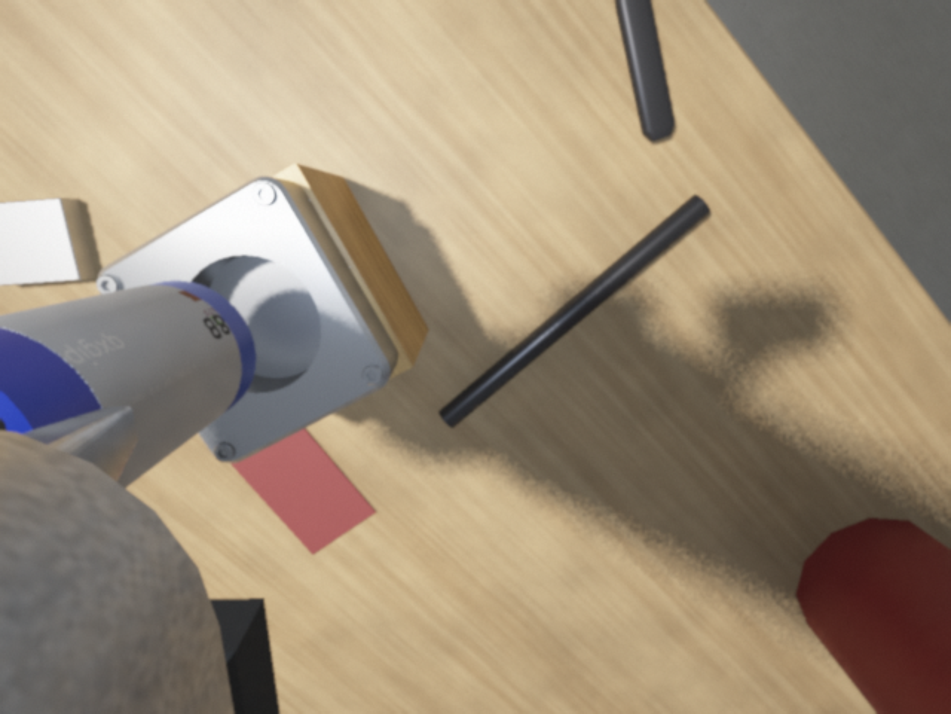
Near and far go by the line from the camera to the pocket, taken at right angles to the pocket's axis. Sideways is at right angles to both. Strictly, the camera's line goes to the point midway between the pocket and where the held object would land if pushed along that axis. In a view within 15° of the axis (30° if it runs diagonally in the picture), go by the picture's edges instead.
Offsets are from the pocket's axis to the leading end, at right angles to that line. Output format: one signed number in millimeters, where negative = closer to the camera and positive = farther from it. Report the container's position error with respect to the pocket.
8
